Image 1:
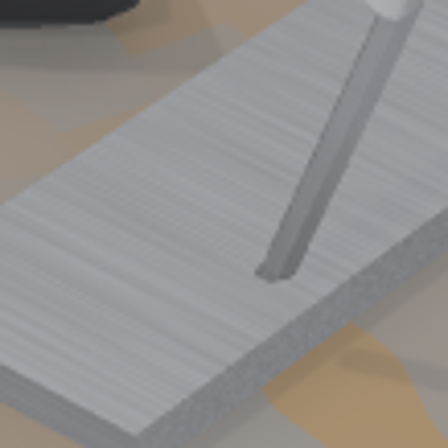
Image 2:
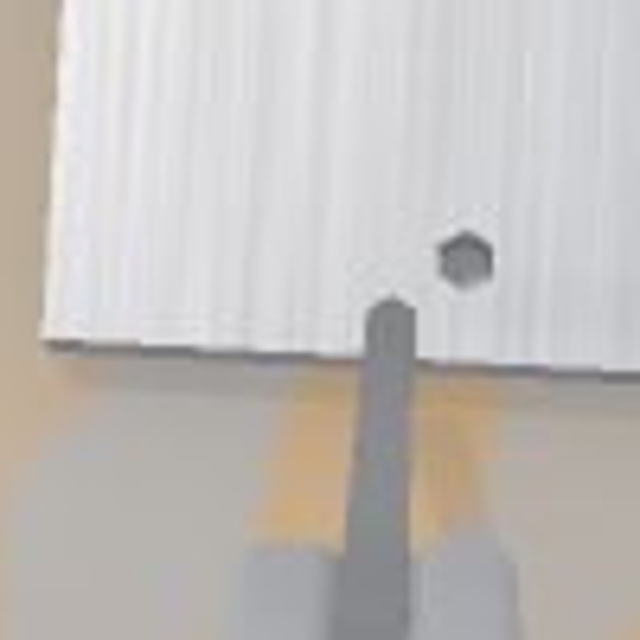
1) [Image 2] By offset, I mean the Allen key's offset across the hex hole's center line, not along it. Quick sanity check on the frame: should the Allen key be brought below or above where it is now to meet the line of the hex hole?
Above
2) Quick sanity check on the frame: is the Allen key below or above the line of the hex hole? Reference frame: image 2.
Below
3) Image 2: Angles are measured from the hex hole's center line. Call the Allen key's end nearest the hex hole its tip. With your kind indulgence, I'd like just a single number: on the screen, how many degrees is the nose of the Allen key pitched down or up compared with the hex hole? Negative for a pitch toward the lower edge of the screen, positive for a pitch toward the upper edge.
+26°
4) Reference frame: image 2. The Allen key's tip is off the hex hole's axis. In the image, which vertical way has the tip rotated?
Up
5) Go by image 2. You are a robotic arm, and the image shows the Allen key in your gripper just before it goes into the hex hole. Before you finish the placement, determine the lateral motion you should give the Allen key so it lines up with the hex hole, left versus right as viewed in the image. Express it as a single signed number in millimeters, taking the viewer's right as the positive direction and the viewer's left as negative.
+5.5 mm
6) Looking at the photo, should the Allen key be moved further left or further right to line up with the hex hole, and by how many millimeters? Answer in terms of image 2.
Further right, 5.5 mm
